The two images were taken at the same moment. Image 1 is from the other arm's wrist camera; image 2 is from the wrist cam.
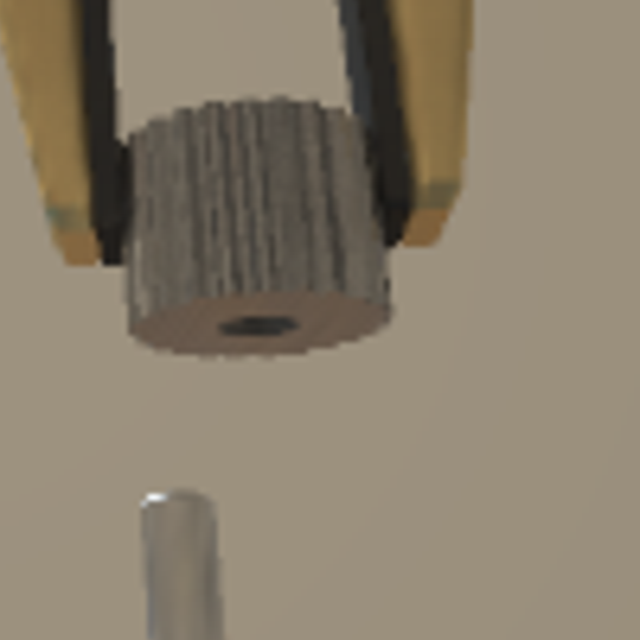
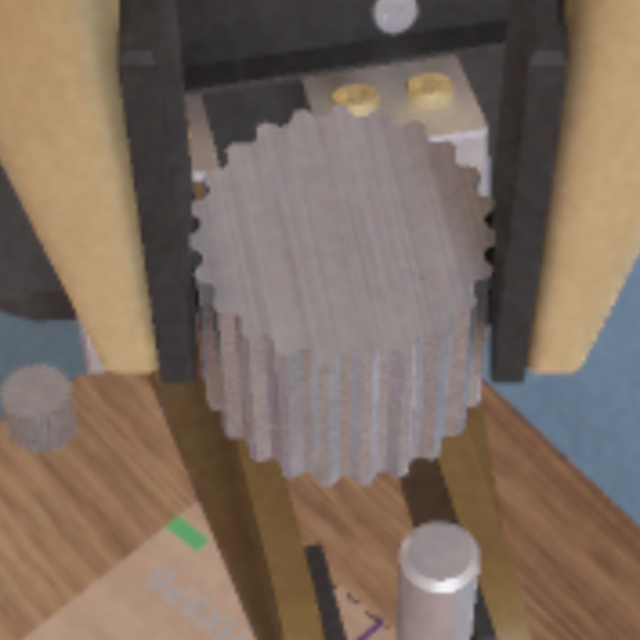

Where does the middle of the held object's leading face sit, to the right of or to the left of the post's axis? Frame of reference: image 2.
left
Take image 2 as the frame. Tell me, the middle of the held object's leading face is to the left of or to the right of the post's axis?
left
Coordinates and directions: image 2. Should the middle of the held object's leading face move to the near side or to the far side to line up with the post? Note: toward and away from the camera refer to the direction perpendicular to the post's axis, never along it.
near side
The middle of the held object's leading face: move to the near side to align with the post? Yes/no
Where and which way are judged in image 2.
yes
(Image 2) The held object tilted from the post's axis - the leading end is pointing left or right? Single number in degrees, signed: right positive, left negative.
0.0
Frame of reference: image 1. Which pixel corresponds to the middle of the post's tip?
(176, 496)
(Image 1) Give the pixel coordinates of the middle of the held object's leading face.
(258, 326)
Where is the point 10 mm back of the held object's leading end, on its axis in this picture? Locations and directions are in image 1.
(246, 196)
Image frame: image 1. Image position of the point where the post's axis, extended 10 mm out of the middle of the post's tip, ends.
(167, 366)
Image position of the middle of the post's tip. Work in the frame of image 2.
(440, 552)
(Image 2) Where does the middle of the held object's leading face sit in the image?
(342, 362)
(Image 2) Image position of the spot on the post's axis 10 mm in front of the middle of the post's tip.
(446, 478)
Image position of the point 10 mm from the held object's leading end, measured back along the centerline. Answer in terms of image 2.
(342, 271)
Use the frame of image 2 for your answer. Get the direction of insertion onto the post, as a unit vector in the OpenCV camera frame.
[0.00, 0.41, 0.91]
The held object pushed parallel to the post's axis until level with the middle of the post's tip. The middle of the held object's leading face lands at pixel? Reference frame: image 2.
(342, 446)
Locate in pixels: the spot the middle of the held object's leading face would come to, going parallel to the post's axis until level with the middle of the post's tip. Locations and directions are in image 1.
(273, 474)
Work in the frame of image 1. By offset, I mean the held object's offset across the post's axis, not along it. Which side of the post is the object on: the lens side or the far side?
the lens side
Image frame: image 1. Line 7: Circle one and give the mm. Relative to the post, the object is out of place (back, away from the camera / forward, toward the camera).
Forward, toward the camera, 8 mm
